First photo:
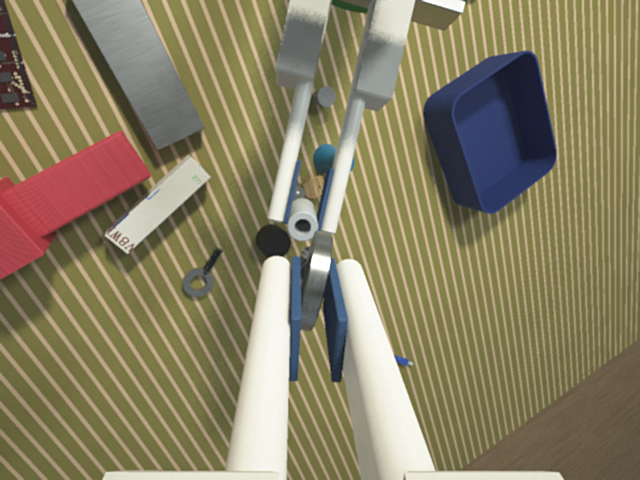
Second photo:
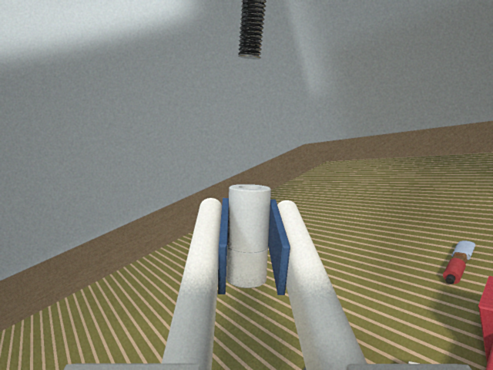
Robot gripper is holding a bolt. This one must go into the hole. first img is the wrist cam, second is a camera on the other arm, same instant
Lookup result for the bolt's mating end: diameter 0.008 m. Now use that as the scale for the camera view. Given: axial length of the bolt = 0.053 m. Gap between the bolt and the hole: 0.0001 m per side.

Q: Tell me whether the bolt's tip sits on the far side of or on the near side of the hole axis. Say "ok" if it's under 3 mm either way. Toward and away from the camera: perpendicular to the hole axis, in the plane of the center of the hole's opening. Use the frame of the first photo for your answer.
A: ok
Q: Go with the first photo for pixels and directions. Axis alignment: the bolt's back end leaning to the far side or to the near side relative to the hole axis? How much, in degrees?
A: 9° to the near side
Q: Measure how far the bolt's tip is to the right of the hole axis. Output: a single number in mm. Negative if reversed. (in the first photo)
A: 2.3
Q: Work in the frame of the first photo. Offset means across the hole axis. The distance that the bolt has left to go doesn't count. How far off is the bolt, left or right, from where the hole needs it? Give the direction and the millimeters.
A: 2.3 mm right
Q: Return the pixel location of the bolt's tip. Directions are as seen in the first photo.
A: (310, 255)
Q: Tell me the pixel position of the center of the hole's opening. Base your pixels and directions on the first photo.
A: (302, 226)
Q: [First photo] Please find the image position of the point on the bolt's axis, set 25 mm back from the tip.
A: (311, 270)
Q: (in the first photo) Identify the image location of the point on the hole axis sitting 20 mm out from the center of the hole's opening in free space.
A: (303, 239)
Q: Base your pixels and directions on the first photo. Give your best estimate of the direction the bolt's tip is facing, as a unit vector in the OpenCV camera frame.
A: [-0.05, -0.14, 0.99]
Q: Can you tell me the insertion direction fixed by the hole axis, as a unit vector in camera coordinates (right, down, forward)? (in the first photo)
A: [-0.05, -0.30, 0.95]
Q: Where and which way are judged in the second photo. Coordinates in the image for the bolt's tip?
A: (249, 57)
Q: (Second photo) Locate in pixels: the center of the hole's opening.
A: (250, 187)
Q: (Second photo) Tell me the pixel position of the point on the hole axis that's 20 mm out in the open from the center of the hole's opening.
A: (252, 130)
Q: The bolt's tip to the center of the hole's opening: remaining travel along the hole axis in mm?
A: 43.5 mm
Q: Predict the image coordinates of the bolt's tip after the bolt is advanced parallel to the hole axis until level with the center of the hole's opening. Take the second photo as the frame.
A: (244, 187)
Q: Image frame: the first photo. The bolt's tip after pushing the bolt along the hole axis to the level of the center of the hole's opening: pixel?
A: (307, 226)
